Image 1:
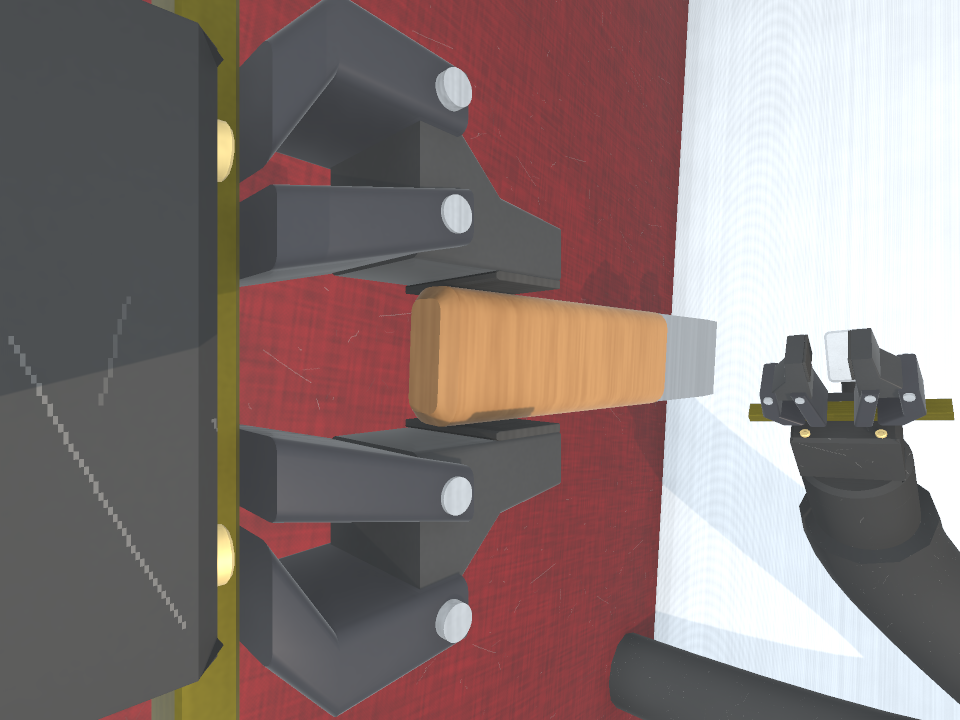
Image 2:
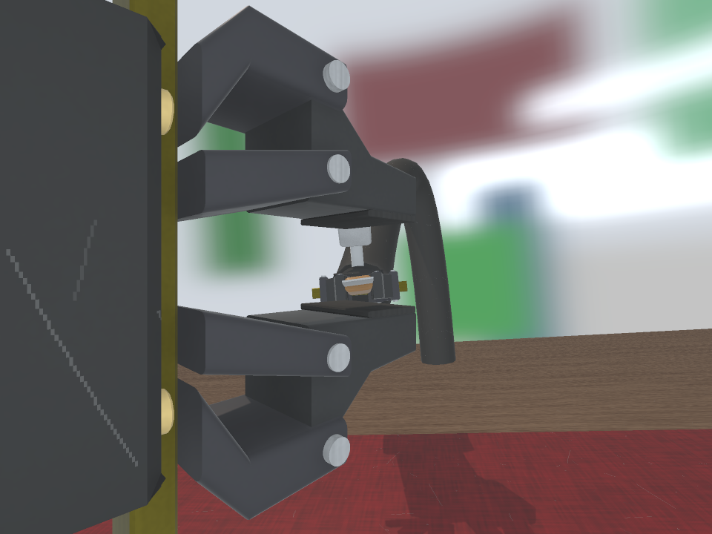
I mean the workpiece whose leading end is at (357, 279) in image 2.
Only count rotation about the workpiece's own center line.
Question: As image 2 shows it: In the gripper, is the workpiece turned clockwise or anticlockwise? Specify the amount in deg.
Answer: 3° anticlockwise
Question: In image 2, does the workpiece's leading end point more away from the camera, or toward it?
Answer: toward
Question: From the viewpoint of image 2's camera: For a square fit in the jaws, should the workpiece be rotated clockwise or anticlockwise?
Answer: clockwise
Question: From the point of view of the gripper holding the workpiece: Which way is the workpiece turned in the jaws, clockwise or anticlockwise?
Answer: clockwise
